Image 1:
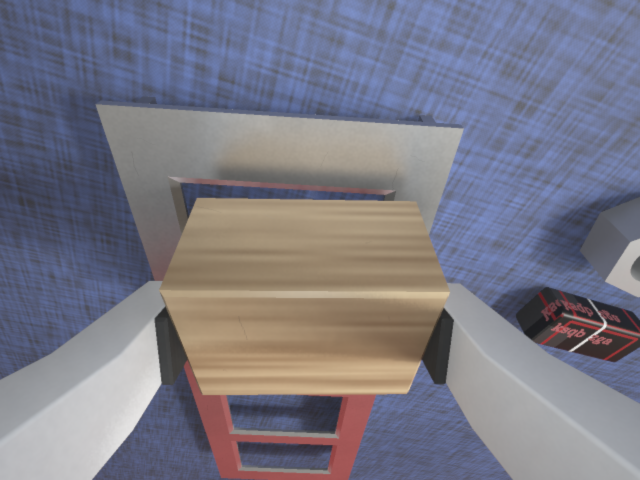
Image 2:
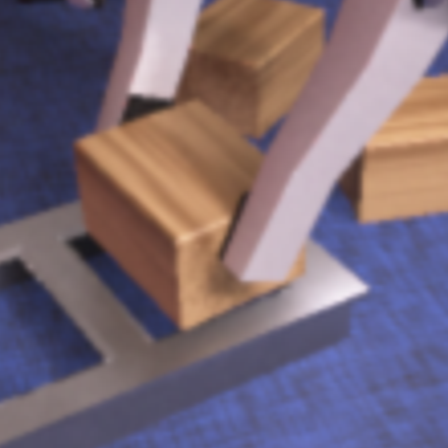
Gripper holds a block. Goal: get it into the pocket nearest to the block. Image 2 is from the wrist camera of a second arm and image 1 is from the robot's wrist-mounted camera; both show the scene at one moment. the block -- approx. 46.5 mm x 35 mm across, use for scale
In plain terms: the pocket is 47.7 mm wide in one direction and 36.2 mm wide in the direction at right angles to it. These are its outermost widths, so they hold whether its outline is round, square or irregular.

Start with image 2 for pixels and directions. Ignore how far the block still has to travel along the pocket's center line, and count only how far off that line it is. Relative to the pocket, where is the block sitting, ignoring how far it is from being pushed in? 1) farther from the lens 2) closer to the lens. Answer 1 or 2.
2
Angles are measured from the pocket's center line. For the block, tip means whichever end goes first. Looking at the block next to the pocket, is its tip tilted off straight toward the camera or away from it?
Its tip is tilted off away from the camera.
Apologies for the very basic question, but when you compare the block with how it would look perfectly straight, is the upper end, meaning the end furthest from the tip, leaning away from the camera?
No
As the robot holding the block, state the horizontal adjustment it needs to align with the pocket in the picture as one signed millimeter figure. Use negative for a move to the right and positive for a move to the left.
+6 mm
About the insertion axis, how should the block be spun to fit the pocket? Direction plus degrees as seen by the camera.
CW 2°
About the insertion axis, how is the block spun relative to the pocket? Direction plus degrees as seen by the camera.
CCW 2°
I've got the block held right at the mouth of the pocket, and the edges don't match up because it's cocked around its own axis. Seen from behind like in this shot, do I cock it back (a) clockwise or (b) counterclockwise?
a
